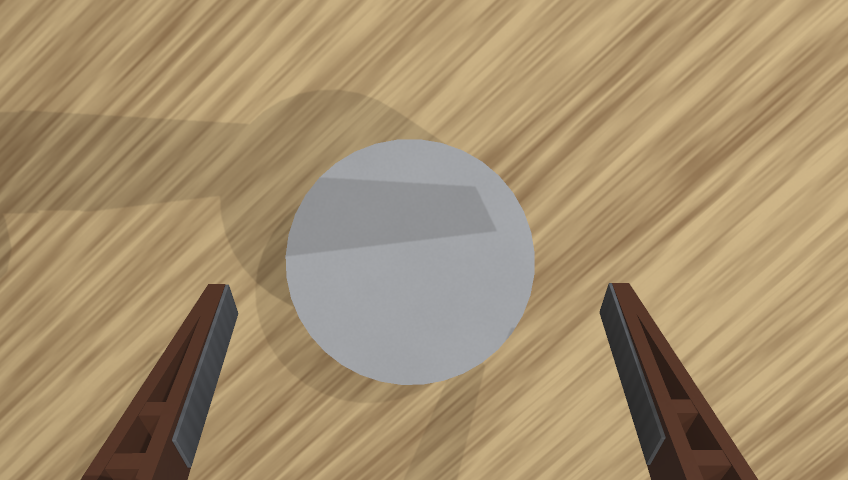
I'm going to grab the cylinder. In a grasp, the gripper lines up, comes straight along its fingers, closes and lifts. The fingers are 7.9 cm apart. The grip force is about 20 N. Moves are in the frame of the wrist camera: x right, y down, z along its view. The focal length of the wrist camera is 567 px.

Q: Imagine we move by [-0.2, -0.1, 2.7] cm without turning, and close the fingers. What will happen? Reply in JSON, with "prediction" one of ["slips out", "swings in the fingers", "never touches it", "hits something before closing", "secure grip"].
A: {"prediction": "secure grip"}
